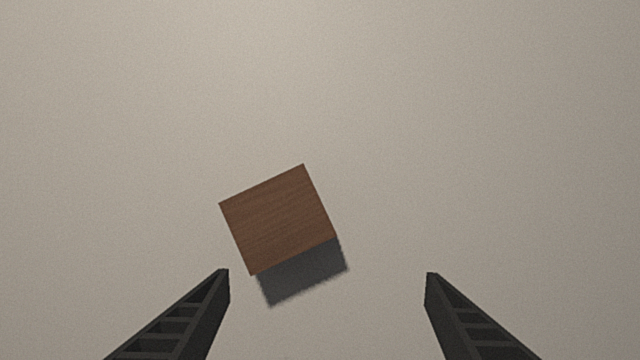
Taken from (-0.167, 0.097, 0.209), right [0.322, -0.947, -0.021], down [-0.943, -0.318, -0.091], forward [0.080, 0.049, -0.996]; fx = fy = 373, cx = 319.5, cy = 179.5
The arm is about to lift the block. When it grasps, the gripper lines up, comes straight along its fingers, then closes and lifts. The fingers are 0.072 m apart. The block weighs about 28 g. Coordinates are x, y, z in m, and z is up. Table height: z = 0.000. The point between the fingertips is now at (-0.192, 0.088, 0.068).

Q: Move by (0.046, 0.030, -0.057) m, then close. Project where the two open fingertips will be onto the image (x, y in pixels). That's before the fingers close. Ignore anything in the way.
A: (235, 163) and (369, 165)

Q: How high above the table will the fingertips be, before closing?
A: 0.011 m

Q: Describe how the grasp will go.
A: It slips out as the fingers close.
